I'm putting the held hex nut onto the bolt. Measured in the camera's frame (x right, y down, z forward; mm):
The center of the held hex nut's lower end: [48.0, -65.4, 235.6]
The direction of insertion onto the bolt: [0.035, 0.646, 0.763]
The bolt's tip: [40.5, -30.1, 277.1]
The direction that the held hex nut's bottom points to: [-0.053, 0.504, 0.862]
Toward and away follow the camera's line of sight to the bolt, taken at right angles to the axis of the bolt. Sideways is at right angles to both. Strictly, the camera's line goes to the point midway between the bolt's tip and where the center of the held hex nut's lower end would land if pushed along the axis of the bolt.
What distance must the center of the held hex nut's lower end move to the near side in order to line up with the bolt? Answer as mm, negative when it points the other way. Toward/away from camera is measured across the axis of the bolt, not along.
1.8
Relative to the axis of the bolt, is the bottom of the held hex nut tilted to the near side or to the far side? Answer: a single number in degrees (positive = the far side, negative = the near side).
9
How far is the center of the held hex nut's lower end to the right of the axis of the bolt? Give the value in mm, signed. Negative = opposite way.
9.2
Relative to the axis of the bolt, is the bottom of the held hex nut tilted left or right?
Left
